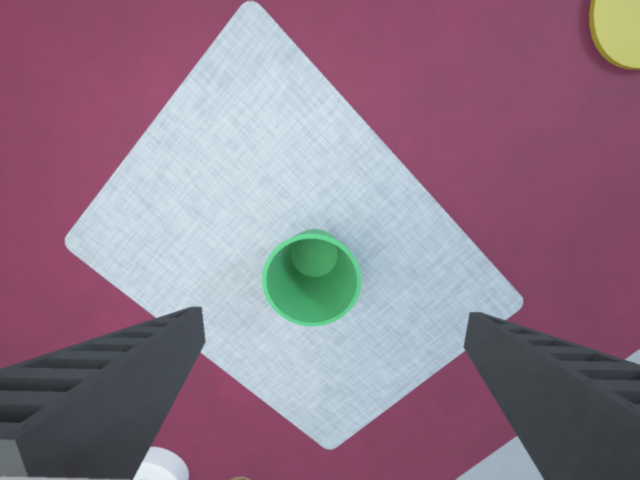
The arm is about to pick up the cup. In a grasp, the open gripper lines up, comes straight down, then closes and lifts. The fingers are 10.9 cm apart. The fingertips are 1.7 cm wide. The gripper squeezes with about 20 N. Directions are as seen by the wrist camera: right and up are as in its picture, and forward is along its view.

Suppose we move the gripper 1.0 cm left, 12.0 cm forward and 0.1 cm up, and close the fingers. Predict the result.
It's held firmly, and lifts cleanly.

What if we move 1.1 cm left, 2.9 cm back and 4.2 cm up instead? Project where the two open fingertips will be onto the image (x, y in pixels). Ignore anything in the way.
[128, 217] and [484, 223]

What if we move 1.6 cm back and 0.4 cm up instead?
[183, 329] and [492, 335]

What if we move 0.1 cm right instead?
[205, 324] and [468, 329]

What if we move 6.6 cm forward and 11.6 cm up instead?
[247, 118] and [410, 120]

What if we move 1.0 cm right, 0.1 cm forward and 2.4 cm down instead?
[228, 381] and [488, 387]

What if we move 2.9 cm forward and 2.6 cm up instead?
[228, 257] and [435, 261]

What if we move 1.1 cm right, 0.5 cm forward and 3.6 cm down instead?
[233, 404] and [484, 410]

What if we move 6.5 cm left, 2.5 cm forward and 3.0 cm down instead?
[98, 368] and [311, 372]
